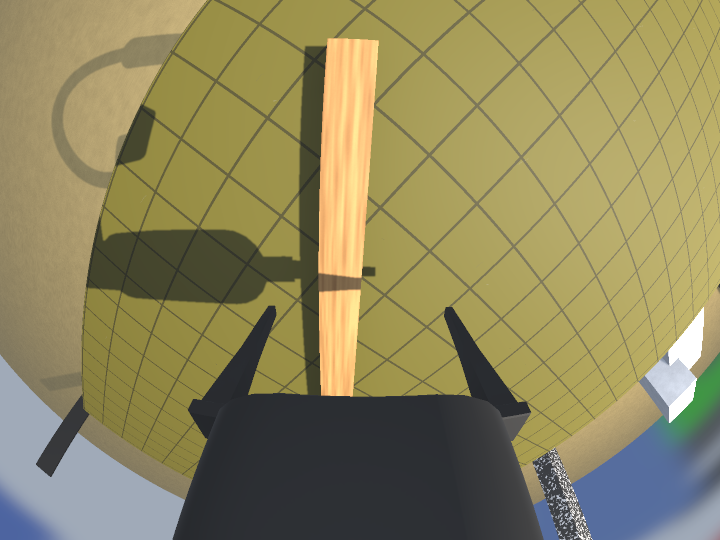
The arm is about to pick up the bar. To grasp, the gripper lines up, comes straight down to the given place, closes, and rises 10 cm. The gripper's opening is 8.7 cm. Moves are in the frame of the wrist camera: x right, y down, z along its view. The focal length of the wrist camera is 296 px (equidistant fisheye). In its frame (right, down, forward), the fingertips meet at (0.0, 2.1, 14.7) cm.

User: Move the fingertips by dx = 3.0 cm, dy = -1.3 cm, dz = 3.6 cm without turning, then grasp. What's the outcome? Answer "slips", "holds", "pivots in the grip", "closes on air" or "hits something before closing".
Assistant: hits something before closing
